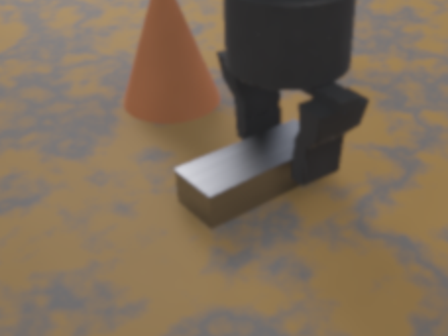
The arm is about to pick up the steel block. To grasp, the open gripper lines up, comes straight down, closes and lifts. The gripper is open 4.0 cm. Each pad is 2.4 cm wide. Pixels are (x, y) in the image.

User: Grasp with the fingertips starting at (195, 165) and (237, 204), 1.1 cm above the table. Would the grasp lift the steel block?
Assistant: Yes.
